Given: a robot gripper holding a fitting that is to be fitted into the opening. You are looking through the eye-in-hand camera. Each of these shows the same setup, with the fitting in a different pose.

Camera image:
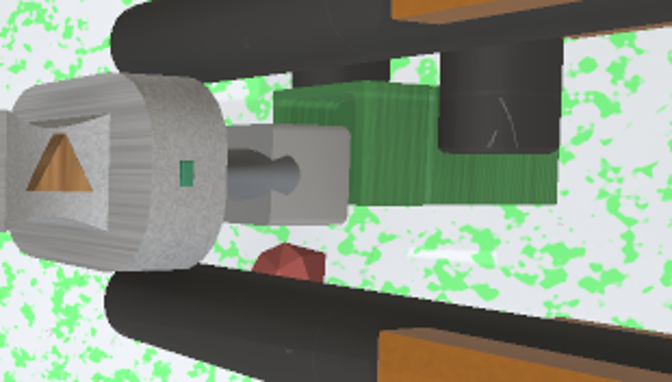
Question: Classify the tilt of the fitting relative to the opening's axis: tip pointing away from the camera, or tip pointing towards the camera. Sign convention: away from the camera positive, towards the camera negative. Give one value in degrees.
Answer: 0

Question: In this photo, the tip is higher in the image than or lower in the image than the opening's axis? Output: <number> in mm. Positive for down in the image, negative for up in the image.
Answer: +5

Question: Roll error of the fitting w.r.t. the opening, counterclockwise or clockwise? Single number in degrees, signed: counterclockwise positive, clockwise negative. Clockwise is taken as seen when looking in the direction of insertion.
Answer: 0

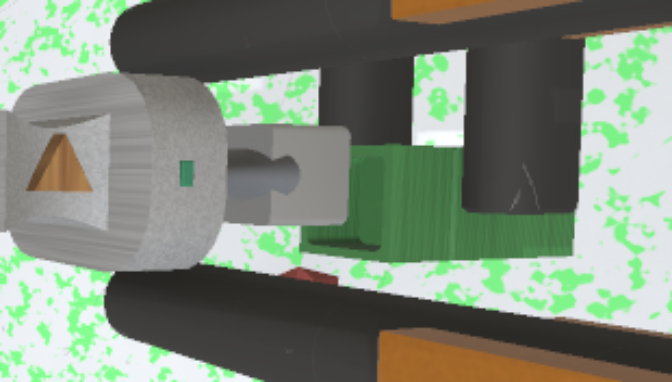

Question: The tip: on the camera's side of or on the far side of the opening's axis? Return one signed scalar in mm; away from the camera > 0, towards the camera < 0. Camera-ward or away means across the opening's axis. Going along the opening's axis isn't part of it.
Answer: -3

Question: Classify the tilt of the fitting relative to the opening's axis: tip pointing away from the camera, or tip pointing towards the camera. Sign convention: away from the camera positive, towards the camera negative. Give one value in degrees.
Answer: 0

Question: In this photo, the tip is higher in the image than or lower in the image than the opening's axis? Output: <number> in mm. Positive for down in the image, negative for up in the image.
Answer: -4

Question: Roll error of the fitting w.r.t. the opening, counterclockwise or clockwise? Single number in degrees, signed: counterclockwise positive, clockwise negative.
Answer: 0

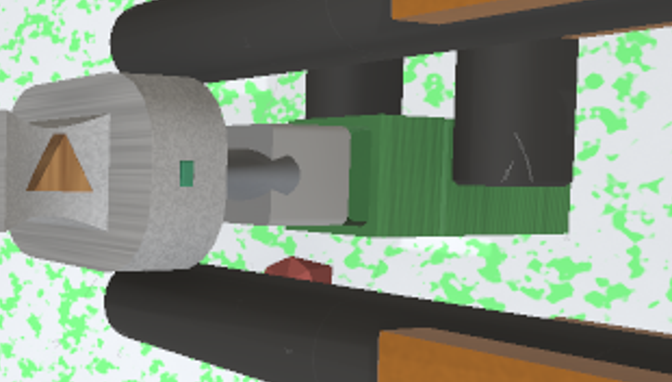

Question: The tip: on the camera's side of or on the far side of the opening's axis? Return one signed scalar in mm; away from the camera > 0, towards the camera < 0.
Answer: 0

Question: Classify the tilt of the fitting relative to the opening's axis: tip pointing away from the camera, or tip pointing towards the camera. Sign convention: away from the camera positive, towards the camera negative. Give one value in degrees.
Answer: 0

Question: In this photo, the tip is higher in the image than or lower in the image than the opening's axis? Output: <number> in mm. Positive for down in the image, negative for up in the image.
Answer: 0

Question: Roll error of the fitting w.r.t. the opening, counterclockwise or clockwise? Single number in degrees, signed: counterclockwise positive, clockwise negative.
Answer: 0

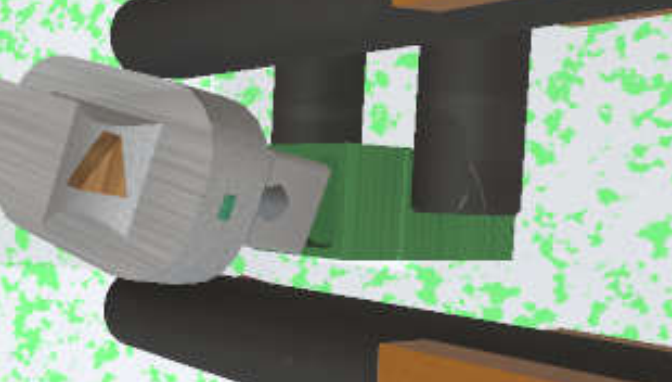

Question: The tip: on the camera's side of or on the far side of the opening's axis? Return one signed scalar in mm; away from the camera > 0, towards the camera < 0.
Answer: 0

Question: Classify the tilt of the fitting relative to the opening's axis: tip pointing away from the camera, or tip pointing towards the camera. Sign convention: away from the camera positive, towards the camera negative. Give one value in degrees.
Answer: +10

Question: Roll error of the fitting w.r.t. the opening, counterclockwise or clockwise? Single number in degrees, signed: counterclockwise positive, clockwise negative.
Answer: -14

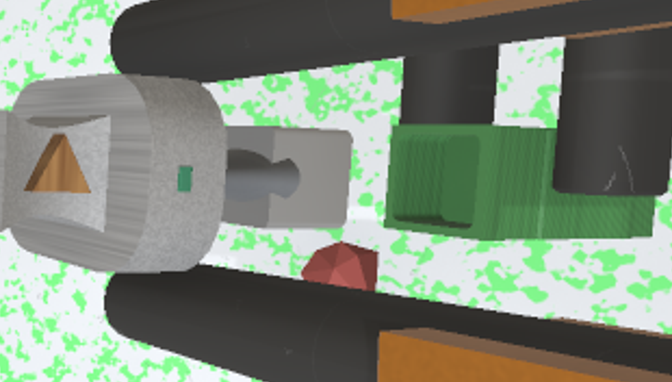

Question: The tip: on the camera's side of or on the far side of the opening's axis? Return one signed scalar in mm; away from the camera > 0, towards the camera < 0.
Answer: 0

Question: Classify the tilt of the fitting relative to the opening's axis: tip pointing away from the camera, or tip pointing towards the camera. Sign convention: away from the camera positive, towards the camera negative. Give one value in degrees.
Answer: 0

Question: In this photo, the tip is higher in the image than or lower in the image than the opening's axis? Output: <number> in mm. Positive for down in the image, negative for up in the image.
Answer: 0

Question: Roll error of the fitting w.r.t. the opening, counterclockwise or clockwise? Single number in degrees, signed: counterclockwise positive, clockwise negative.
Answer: 0

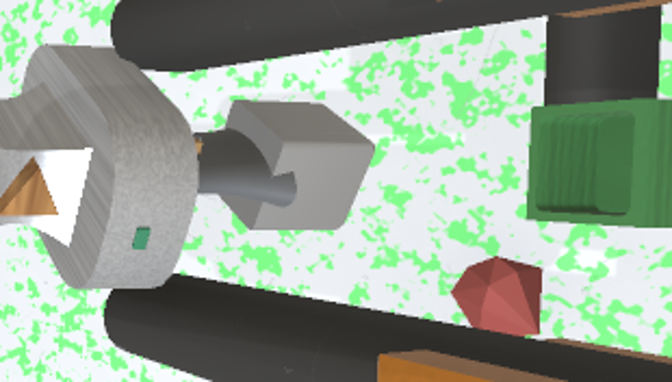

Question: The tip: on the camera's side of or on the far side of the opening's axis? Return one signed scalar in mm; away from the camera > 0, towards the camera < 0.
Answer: +8

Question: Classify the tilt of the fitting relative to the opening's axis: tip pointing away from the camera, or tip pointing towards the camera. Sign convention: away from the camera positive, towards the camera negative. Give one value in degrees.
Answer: 0

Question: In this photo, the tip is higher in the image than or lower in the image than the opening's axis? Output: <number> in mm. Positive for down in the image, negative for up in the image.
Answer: +1

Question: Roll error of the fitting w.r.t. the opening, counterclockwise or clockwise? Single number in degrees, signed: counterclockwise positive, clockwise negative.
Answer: -29

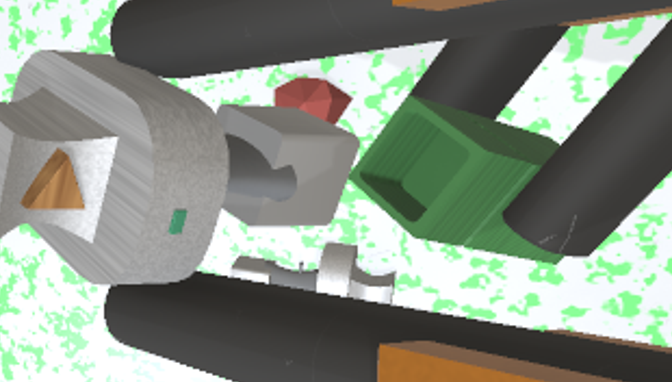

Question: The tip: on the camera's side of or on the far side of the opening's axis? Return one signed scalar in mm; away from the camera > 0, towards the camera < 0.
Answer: -5

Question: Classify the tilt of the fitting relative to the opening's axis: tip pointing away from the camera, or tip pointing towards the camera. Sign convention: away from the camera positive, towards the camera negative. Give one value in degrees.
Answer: -3

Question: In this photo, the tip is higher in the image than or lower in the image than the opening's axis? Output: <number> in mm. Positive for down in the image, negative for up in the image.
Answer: +4

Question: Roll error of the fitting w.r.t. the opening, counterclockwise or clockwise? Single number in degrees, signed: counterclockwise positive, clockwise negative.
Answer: +13

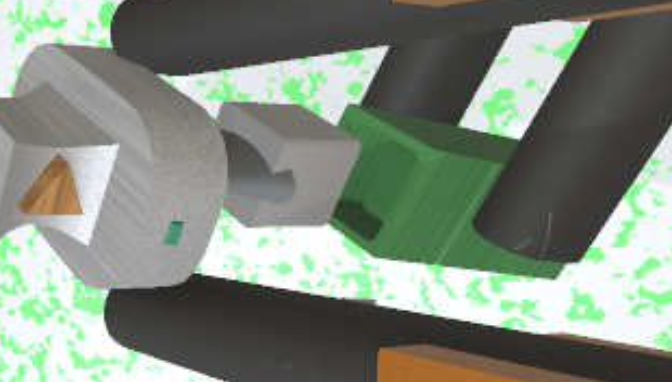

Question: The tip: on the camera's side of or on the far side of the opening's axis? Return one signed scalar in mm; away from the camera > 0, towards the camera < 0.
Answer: +2

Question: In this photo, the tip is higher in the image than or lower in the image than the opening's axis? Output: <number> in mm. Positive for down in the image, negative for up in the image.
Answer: -1

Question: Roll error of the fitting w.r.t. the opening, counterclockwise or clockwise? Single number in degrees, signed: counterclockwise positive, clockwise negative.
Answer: -1
